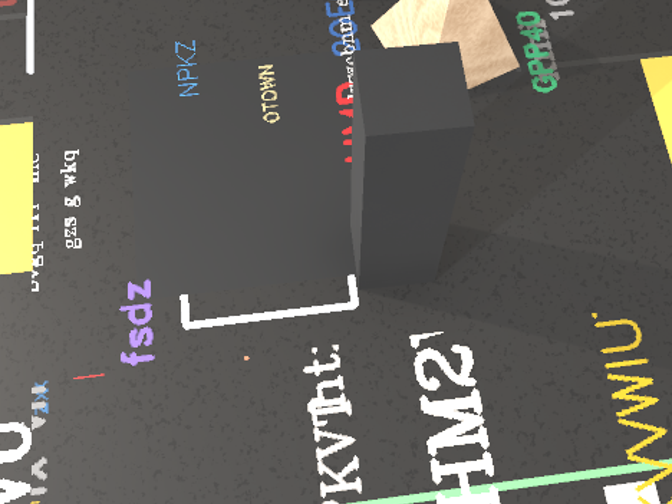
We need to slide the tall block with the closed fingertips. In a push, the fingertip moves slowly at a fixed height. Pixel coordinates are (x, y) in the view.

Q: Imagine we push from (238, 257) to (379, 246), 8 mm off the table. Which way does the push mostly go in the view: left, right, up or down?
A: right

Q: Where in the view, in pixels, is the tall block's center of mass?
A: (400, 185)

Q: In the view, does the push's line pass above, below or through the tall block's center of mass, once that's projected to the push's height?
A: Through it

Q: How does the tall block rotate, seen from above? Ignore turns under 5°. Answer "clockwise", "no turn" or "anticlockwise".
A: no turn
